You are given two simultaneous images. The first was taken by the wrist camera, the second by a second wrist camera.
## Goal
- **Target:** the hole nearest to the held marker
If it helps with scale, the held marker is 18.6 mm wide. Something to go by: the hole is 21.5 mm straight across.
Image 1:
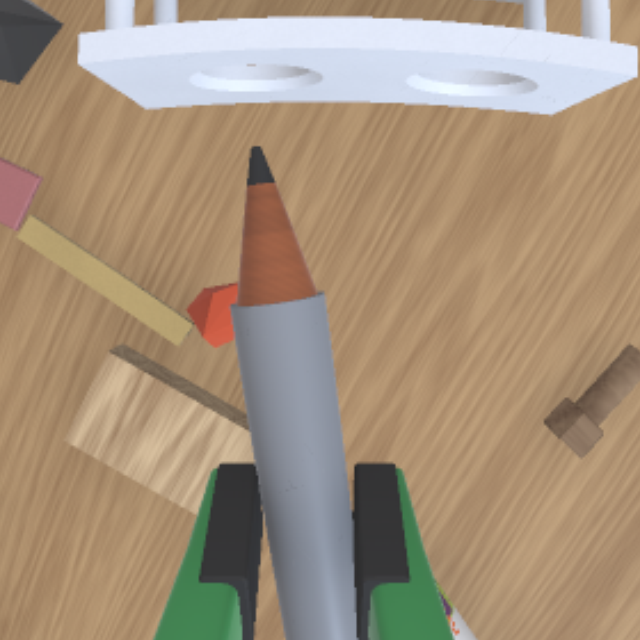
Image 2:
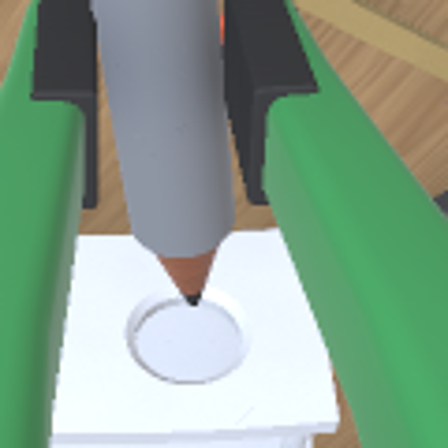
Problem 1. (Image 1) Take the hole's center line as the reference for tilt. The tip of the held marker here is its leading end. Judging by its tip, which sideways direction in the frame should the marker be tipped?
Right
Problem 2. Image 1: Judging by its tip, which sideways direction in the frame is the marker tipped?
Left
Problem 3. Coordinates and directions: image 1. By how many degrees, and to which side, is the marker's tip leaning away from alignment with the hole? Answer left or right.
7 degrees, left
